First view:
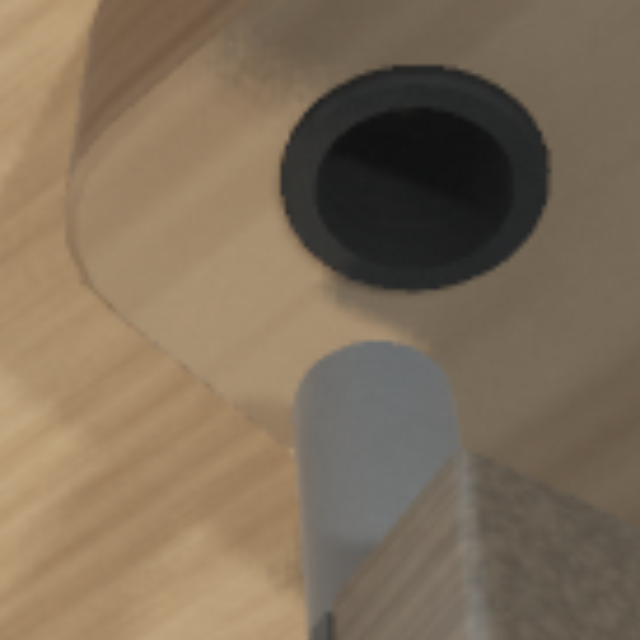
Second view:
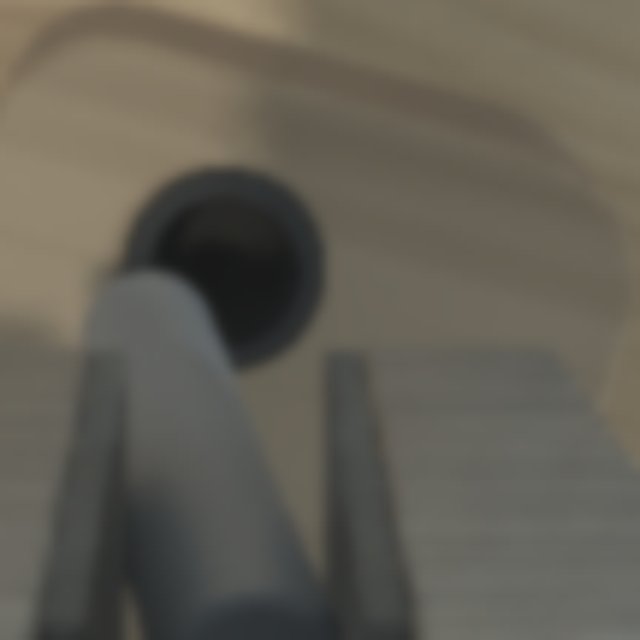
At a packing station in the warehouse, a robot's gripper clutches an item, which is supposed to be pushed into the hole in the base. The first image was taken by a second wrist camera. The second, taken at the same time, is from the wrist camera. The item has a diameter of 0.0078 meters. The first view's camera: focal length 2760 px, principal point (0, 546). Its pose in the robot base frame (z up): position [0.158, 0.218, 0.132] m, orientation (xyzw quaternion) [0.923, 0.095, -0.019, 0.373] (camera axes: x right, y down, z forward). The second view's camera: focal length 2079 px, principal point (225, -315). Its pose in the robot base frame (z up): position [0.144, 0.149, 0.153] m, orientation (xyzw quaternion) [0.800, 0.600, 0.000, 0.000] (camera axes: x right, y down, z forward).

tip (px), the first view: (373, 405)
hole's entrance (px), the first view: (414, 190)
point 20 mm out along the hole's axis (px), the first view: (415, 452)
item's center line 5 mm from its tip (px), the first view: (379, 463)
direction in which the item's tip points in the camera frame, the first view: [0.05, -0.59, 0.80]
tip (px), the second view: (145, 336)
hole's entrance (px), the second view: (224, 272)
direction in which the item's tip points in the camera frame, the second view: [-0.13, 0.00, 0.99]
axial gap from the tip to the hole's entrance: 12 mm
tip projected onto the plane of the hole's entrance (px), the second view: (151, 281)
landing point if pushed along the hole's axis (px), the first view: (374, 259)
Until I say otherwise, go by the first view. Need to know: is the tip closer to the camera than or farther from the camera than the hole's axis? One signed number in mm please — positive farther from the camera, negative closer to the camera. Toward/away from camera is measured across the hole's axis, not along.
+4
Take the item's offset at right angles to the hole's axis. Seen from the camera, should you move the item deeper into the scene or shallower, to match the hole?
Shallower
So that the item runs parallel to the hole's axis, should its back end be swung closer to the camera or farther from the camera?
farther
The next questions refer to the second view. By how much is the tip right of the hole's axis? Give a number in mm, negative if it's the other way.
-5
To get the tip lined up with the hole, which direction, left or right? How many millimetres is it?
right, 5 mm
